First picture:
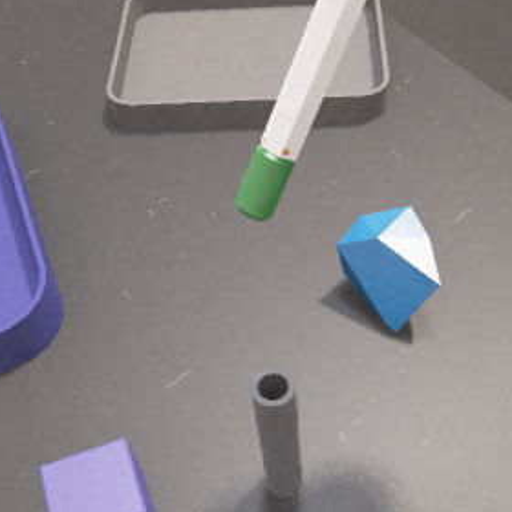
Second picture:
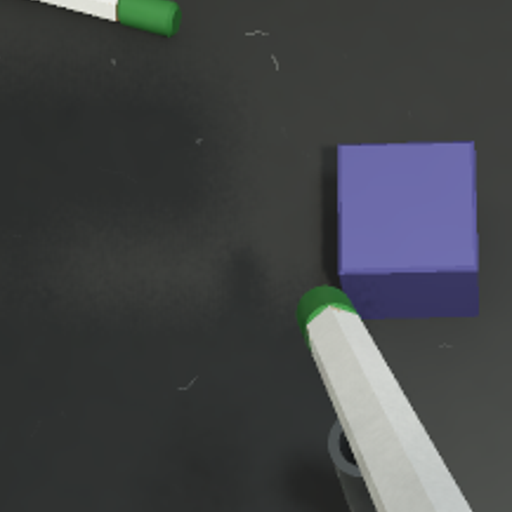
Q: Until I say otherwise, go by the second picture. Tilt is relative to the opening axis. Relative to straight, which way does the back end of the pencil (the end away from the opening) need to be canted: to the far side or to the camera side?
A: Far side
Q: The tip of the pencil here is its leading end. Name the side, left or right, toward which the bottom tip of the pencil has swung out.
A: left
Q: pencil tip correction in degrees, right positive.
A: 3
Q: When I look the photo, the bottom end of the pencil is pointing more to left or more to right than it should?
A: left
